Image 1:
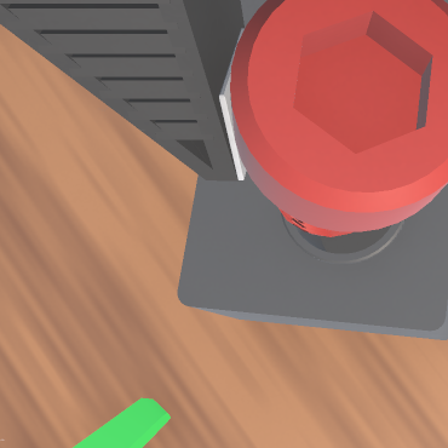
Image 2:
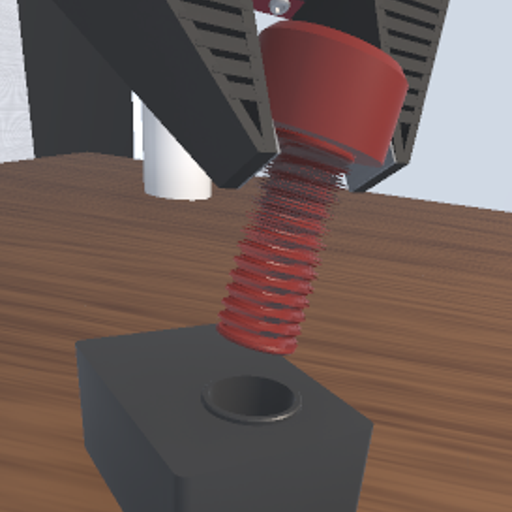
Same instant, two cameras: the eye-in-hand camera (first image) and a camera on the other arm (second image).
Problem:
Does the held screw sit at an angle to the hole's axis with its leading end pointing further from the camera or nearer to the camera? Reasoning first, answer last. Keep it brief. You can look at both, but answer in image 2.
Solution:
If it were straight, the held screw would be seen about 68° from end-on
It's seen about 77° from end-on
Its tail end leans 77 - 68 = 9° further from the camera, so its leading end points nearer to the camera
=> nearer
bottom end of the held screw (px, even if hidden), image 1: (328, 182)
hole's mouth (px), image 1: (343, 198)
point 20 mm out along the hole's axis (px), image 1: (324, 176)
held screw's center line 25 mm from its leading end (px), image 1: (340, 149)
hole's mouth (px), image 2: (252, 394)
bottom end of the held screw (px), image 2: (254, 340)
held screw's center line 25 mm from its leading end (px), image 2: (286, 232)
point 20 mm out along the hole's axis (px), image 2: (258, 316)
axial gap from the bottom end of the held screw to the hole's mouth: 14.1 mm
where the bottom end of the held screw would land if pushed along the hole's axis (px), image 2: (250, 394)
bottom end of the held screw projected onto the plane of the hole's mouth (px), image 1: (342, 198)
